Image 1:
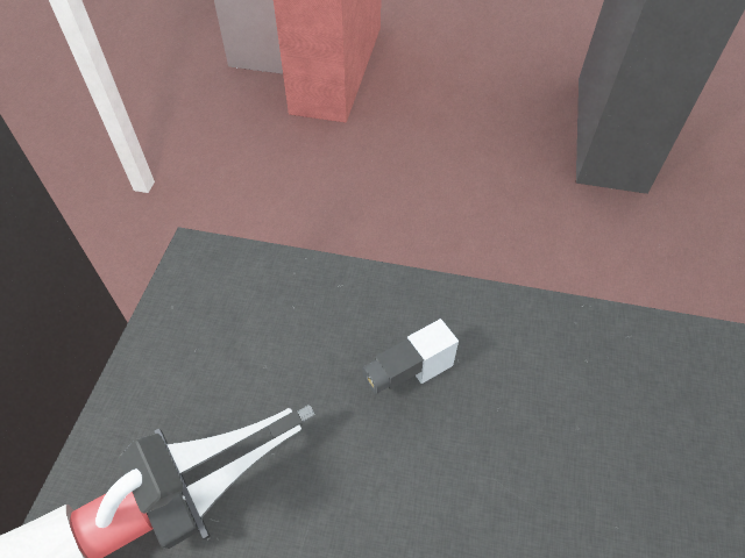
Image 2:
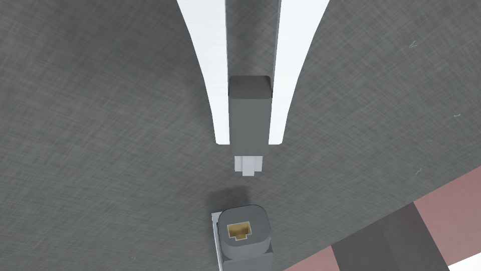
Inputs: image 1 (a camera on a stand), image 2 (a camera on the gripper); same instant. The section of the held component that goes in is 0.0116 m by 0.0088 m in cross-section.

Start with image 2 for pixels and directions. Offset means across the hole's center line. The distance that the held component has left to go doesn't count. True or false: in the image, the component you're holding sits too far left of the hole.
False
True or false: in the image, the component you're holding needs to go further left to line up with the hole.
True
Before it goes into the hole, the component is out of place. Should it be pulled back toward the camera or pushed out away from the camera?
Pushed out
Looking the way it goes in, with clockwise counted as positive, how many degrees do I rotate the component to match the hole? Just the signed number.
-11
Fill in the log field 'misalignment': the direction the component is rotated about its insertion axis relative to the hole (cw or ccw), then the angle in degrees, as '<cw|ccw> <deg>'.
cw 11
